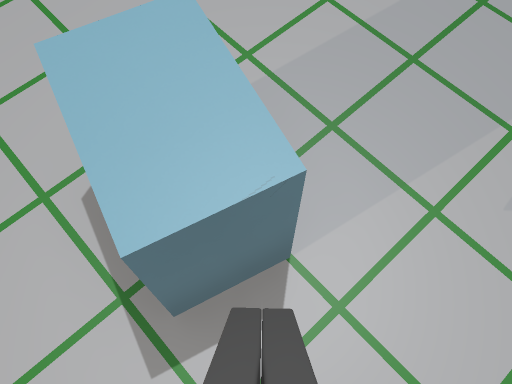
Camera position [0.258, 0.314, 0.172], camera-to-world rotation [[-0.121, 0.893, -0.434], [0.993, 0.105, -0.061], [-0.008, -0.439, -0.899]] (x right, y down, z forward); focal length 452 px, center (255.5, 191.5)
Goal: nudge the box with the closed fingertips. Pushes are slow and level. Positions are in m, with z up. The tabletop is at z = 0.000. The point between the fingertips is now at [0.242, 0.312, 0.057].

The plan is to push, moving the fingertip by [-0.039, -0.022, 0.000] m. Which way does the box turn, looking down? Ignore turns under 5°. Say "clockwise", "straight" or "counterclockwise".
straight
